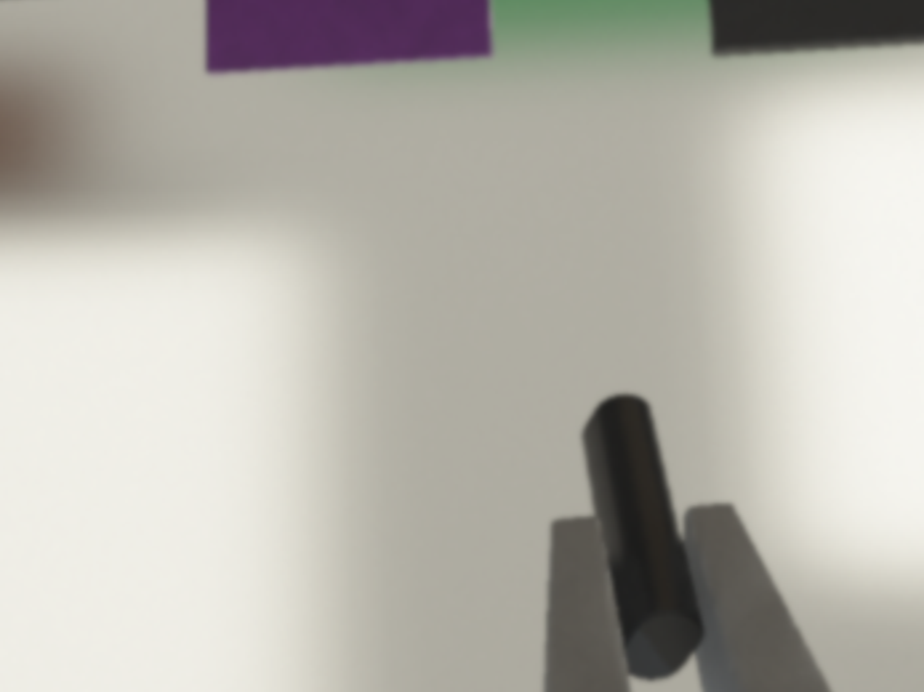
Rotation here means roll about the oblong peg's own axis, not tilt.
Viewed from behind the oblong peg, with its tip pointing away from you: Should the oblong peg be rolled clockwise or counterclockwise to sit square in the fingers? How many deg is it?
28° counterclockwise
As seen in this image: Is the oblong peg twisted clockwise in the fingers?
Yes
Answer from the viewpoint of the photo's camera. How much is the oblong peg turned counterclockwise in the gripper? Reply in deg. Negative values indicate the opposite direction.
-28
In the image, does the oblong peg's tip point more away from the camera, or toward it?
Away
